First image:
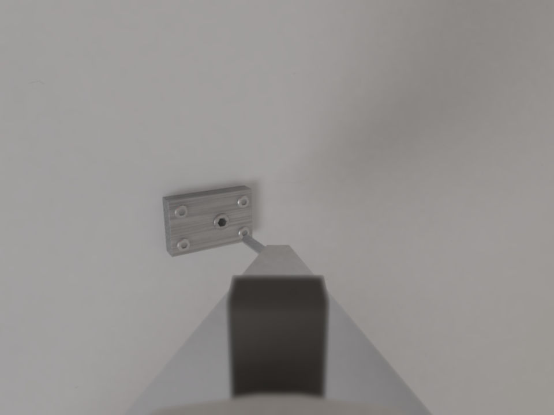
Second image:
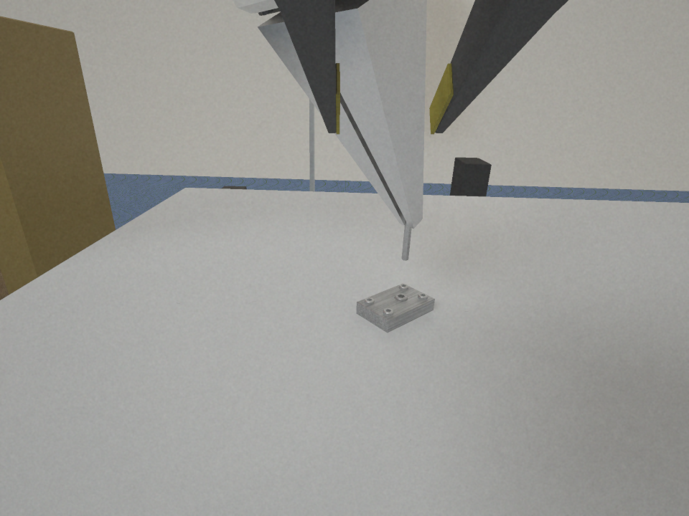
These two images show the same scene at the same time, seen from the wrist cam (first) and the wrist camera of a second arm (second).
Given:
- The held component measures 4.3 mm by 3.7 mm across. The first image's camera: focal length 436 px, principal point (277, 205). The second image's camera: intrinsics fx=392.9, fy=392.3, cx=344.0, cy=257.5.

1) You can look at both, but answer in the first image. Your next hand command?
It's lined up and straight, so push it straight in.

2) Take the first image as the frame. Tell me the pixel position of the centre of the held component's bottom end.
(245, 238)

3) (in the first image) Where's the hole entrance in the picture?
(222, 222)

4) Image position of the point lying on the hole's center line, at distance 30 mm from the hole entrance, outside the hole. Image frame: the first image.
(250, 242)

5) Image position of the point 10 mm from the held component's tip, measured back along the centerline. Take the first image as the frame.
(256, 246)

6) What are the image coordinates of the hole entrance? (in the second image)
(401, 296)

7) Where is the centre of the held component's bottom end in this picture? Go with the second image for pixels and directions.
(404, 259)

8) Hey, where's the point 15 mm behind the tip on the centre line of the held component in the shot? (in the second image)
(407, 236)

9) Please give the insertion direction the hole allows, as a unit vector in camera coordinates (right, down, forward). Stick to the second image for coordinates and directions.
[-0.03, 0.92, 0.39]

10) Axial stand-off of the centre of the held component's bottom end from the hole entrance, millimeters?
25 mm

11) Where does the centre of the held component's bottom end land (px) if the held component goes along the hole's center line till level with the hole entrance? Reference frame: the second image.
(401, 296)

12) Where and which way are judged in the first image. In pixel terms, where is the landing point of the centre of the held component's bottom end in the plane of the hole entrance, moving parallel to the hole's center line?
(222, 222)
